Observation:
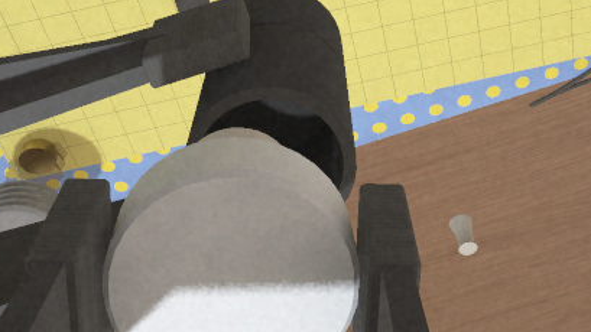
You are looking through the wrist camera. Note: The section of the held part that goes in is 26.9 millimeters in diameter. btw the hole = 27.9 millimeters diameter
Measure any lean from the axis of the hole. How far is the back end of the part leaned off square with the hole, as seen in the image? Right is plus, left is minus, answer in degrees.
2°
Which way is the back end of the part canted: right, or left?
It's canted right.
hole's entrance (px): (270, 166)
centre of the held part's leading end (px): (237, 181)
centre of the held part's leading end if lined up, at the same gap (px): (269, 181)
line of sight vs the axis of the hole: 28°
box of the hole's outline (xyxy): [196, 99, 343, 229]
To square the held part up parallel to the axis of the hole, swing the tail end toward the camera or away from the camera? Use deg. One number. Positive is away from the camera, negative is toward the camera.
3
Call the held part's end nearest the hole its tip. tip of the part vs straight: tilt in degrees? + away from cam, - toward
+3°
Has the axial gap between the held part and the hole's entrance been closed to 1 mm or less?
no
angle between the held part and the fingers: 4°
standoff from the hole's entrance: 5.7 mm
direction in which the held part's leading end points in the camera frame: [-0.07, -0.29, 0.95]
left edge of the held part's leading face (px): (179, 177)
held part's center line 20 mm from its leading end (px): (235, 236)
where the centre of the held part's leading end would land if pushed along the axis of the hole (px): (239, 166)
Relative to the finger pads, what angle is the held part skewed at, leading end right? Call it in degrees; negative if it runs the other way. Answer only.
-3
